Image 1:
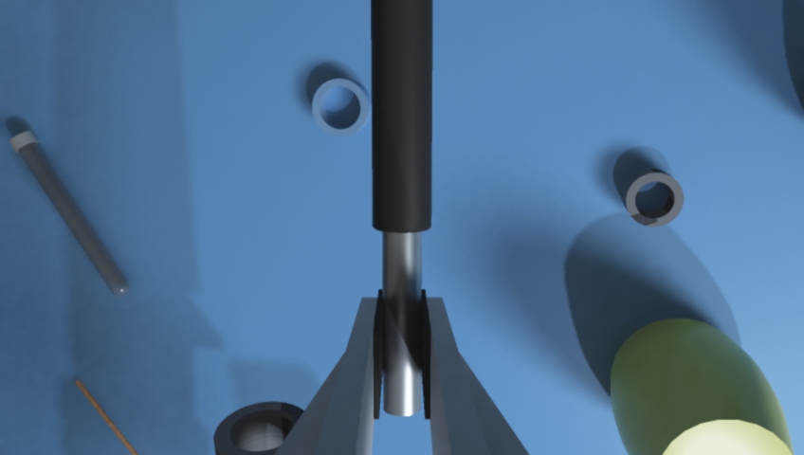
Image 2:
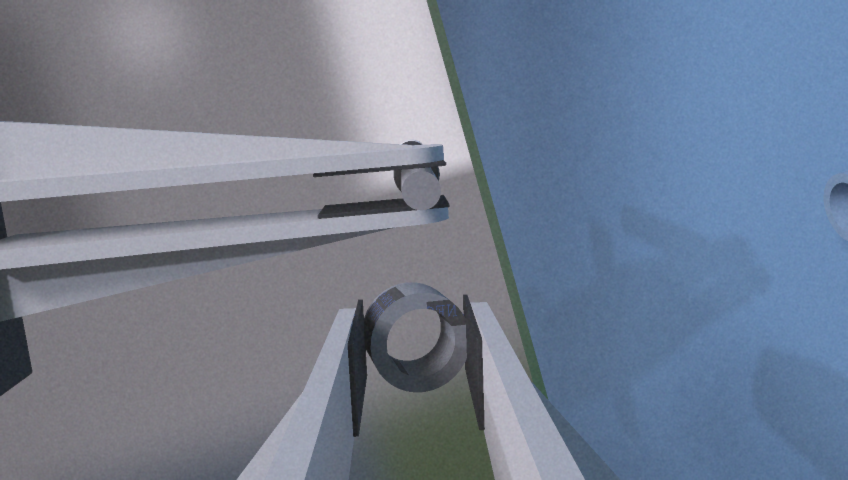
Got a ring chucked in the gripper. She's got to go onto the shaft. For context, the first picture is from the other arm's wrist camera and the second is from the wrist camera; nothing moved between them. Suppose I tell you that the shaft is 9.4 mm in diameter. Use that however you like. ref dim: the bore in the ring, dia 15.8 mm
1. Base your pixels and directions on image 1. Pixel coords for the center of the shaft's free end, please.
[402, 408]
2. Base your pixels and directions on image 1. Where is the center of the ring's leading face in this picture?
[263, 429]
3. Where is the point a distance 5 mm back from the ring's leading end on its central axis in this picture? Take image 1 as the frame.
[265, 446]
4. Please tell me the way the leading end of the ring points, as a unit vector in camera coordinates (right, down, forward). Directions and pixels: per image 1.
[-0.02, -0.93, -0.35]
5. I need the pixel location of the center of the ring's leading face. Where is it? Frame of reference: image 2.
[409, 328]
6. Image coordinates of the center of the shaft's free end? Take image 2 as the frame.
[421, 190]
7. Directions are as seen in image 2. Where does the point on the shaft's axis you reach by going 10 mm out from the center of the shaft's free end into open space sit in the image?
[422, 195]
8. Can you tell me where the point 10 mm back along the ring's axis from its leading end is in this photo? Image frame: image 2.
[418, 339]
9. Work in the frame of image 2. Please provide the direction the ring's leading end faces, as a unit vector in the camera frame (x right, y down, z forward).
[-0.23, -0.13, 0.96]
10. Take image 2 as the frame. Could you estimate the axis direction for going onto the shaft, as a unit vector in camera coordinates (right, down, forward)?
[-0.03, -0.17, 0.98]
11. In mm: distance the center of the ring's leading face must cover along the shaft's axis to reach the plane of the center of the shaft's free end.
2.8 mm
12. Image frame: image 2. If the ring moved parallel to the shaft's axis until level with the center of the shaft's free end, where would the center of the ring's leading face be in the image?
[409, 325]
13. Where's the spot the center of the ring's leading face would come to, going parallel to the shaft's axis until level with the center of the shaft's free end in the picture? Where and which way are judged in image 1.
[263, 418]
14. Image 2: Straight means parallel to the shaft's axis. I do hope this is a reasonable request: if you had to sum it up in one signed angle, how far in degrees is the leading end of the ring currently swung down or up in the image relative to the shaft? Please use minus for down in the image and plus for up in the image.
-2°
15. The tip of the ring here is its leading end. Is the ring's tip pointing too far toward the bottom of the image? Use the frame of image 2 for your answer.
Yes
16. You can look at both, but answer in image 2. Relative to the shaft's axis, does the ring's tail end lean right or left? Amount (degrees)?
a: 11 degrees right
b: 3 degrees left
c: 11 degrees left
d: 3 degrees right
a
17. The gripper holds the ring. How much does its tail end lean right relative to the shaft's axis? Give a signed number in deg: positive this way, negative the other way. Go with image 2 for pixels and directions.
11
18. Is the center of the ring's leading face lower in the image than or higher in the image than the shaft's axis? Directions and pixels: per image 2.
Lower
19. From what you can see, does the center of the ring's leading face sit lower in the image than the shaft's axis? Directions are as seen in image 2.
Yes
